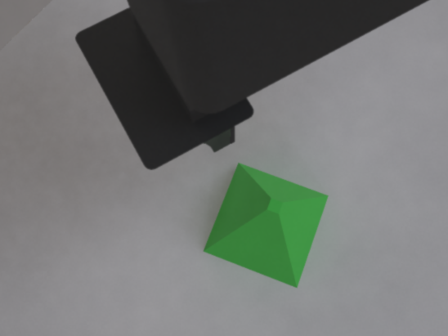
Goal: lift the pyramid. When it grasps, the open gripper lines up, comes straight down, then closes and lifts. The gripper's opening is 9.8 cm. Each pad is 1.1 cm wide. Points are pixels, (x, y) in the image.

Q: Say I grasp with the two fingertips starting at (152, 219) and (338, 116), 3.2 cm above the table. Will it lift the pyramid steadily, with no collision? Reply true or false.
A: false
